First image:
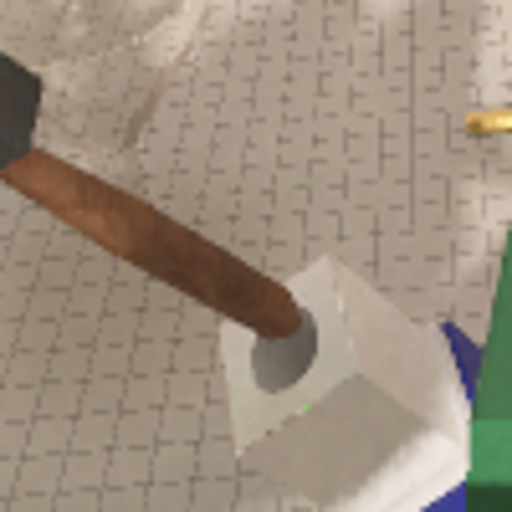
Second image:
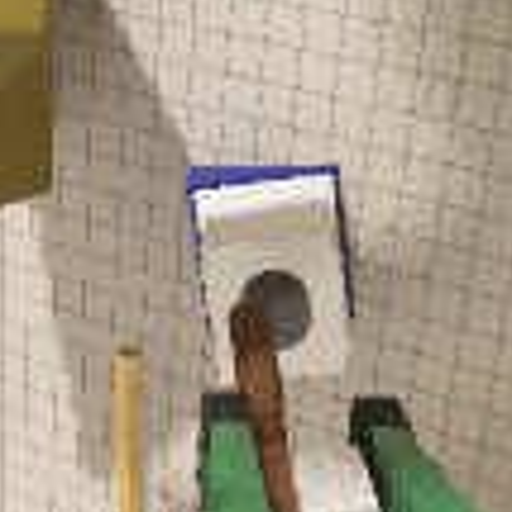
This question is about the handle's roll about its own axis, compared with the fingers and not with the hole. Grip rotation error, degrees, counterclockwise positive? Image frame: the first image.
+11°

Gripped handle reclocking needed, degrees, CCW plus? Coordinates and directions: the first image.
-11°

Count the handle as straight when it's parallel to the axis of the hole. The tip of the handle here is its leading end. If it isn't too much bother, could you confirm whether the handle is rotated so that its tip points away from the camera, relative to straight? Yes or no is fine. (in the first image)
Yes

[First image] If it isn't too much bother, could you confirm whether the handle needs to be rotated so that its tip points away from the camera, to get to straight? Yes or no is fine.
No

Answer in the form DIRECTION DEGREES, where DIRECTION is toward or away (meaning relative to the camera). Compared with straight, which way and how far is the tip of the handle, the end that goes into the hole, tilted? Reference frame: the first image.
away 2

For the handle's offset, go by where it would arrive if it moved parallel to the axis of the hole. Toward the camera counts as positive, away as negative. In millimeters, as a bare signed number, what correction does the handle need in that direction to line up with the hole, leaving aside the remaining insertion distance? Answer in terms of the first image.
-3.2

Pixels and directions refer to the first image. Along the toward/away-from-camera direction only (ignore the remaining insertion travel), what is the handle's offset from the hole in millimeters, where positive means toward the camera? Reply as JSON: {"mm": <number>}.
{"mm": 3.2}

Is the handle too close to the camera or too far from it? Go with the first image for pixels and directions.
Too close

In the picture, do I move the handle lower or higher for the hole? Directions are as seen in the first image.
Move it lower in the picture.

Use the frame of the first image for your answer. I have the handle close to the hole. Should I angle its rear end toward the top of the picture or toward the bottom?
Top

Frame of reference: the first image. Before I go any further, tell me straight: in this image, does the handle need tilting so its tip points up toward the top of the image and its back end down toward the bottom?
No
